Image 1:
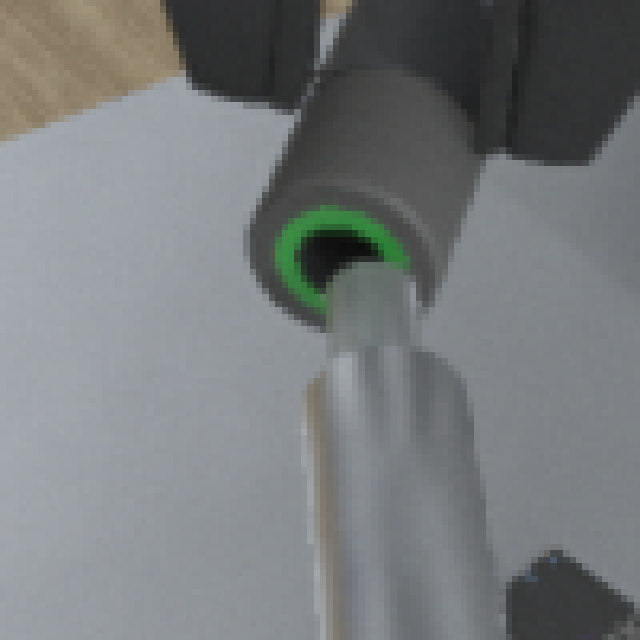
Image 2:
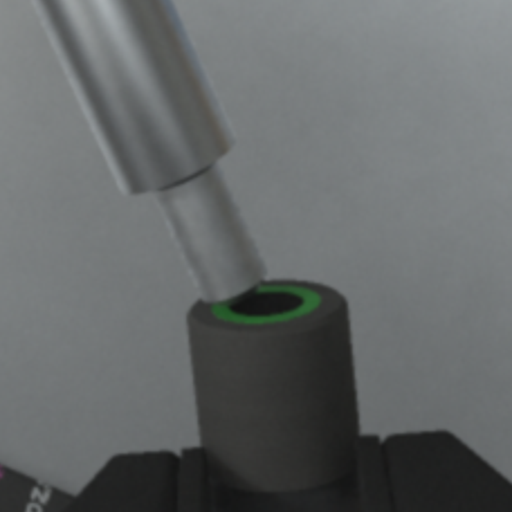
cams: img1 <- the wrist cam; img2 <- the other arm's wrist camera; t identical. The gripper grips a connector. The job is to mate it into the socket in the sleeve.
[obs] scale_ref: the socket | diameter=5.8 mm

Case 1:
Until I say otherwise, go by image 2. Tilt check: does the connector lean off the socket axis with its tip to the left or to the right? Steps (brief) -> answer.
Tip at [238, 293]
20 mm back along its center line: [129, 56]
If it were straight, that would be at [211, 34]
The difference has a component of 84.0 px to the left
At about 13.42 px/mm, that's 84.0 / 13.42 = 6.3 mm
Its back end leans asin(6.3 / 20) = 18° that way, so its tip points to the right
Answer: Right
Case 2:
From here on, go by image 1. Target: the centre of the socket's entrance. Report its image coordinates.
[341, 263]
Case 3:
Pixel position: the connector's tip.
[369, 288]
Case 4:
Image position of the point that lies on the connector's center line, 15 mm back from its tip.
[390, 456]
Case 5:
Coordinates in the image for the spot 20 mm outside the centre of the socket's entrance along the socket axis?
[252, 483]
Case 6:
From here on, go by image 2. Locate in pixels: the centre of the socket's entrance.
[266, 304]
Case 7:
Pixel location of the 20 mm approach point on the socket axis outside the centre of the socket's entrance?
[239, 43]
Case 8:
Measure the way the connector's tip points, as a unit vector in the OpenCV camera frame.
[0.42, 0.90, 0.11]
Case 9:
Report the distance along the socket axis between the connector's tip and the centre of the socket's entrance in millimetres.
0.8 mm
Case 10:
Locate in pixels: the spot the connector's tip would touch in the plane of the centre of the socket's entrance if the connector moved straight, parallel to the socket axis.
[239, 302]
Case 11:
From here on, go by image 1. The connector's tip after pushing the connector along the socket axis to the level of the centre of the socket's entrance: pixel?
[372, 281]
